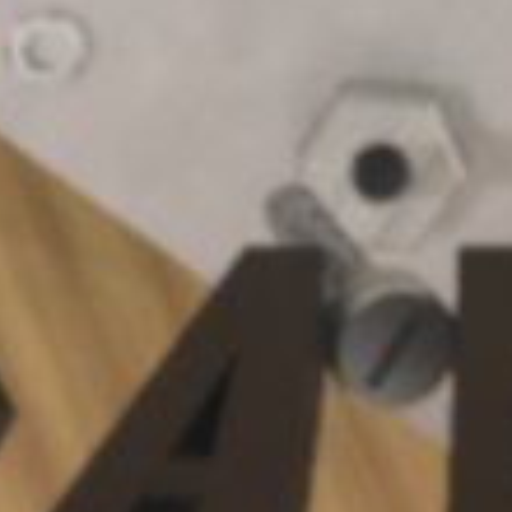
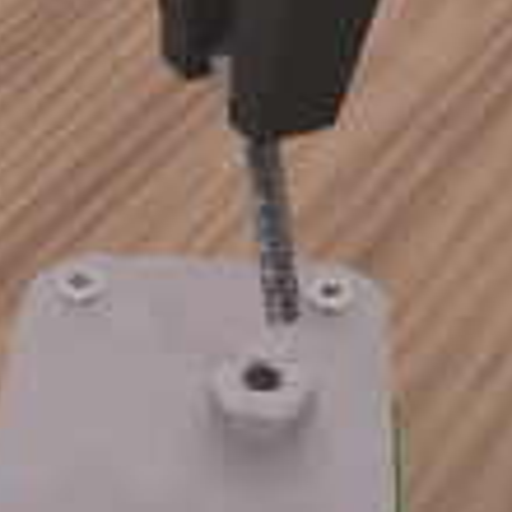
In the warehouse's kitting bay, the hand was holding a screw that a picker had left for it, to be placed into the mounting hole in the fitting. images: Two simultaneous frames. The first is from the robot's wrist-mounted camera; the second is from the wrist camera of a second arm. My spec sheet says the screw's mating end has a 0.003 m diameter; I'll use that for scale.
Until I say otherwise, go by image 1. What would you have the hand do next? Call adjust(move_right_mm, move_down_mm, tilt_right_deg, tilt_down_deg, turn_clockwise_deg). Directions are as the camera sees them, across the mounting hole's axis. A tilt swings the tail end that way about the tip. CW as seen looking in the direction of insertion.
adjust(4.2, 0.9, -16, -1, 0)
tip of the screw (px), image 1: (289, 209)
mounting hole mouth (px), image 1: (380, 174)
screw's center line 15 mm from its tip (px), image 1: (356, 297)
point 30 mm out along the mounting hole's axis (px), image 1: (352, 343)
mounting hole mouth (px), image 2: (262, 376)
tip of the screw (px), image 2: (284, 319)
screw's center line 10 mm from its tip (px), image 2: (269, 205)
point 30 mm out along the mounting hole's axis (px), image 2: (268, 84)
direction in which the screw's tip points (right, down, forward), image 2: [0.15, 0.88, 0.45]
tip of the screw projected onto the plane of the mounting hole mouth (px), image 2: (281, 410)
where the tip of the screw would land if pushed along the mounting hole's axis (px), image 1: (303, 159)
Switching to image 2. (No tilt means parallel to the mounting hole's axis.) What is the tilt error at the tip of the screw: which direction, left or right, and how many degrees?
Right, 8°
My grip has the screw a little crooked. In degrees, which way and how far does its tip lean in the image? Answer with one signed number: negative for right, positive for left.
-8°
